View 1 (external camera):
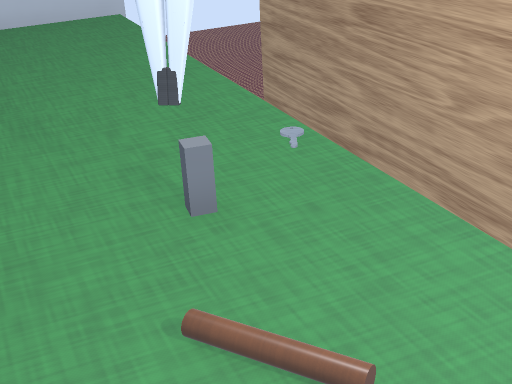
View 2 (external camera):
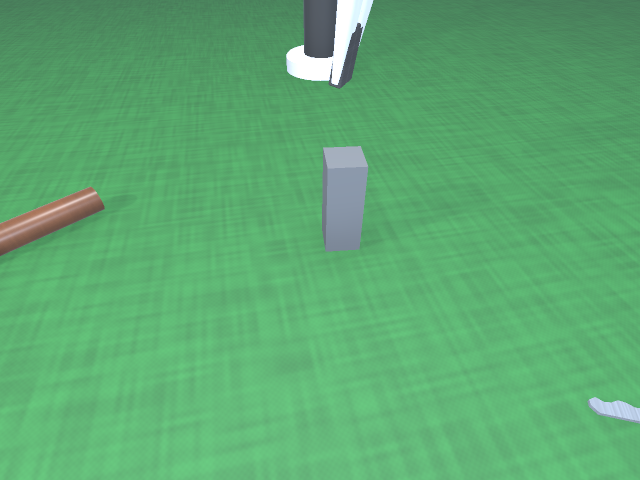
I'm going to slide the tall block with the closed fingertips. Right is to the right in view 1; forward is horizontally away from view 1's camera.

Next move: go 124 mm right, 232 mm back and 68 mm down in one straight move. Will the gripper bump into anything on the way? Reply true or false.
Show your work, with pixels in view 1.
Path of the gripper's tip: (169, 104) to (365, 351)
Height above the table: 98 mm to 30 mm
Nothing is in the way.
Answer: false
